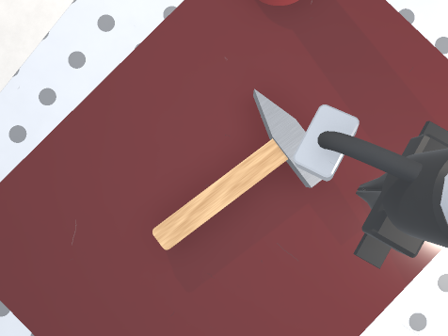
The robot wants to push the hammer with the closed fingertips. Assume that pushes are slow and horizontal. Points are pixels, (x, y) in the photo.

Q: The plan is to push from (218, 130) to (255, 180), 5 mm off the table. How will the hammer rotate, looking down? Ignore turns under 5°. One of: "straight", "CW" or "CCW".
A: CCW
